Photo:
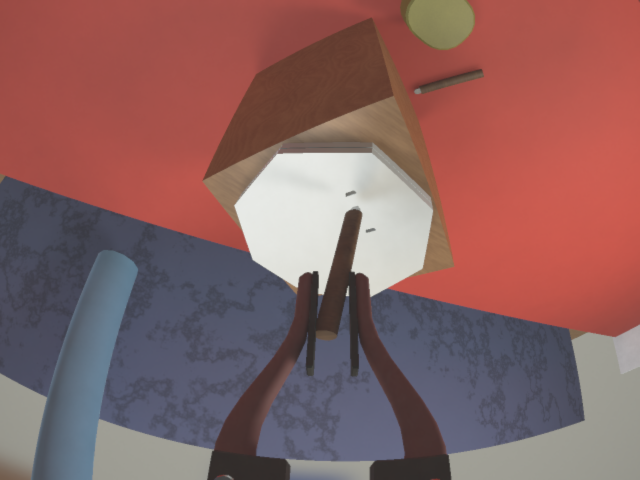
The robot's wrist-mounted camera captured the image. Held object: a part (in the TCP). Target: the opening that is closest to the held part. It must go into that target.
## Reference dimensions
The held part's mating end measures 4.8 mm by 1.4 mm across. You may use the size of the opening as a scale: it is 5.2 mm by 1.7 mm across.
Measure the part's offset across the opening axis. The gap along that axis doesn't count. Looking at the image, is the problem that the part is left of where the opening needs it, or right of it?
It's right of it.

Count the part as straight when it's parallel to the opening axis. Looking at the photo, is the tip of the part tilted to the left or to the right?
To the right.

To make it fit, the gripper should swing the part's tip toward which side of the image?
Left

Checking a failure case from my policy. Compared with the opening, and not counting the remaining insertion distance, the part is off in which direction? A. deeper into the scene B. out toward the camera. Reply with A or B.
A
